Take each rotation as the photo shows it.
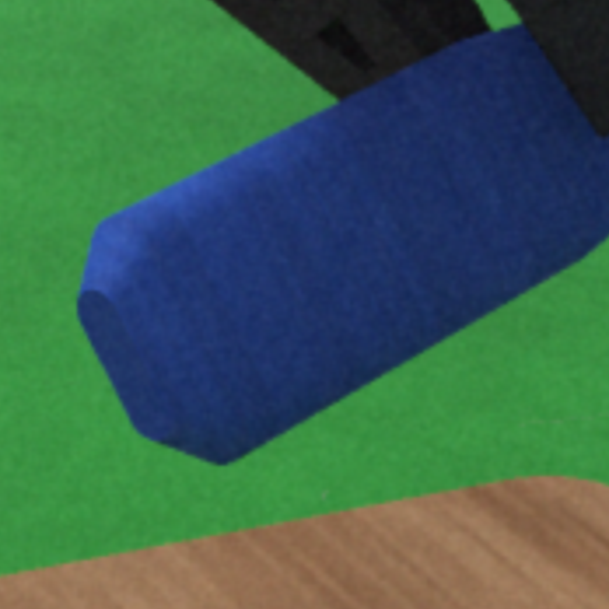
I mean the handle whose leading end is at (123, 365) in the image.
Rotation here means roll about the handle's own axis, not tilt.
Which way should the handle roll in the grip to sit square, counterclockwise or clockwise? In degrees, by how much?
counterclockwise, 8 degrees
